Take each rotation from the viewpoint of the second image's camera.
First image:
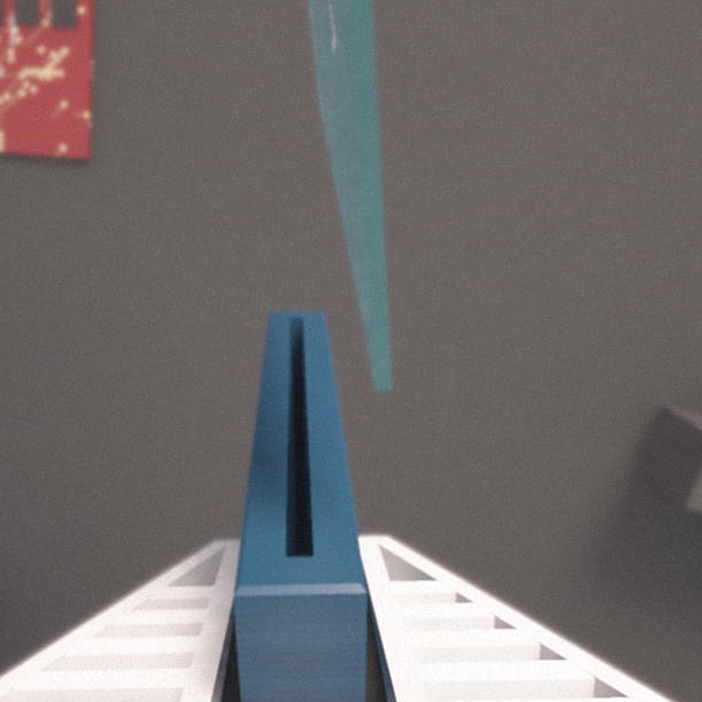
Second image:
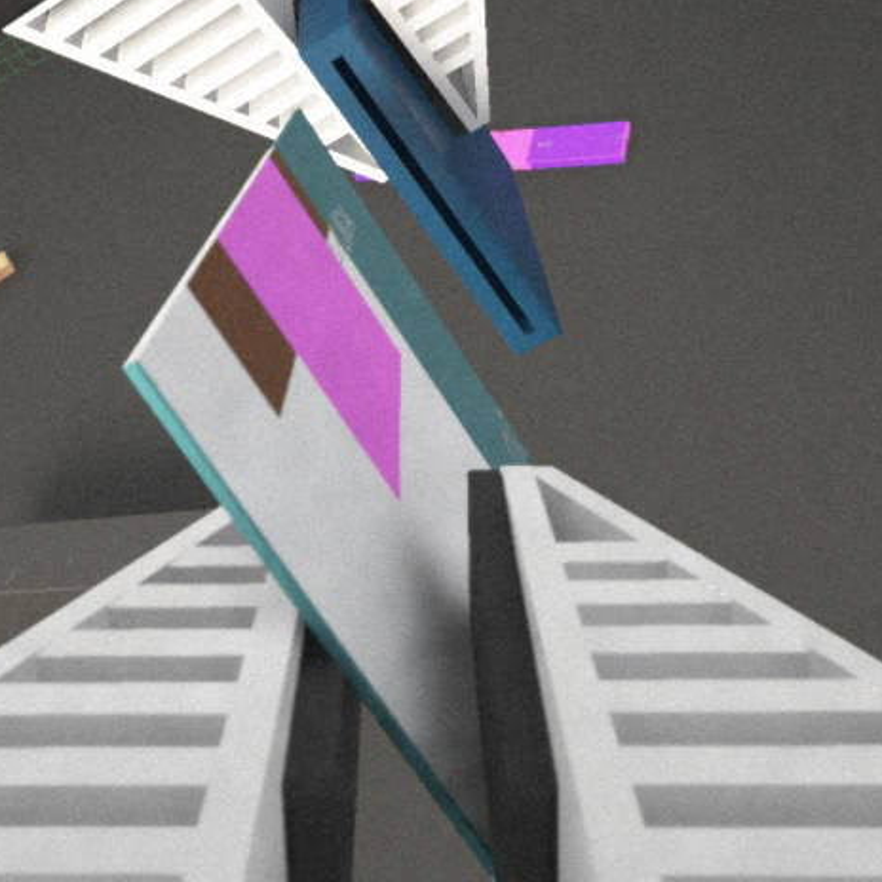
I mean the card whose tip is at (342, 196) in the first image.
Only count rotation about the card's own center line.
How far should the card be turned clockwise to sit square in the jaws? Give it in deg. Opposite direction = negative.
+31

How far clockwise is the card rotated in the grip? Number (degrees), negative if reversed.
-31
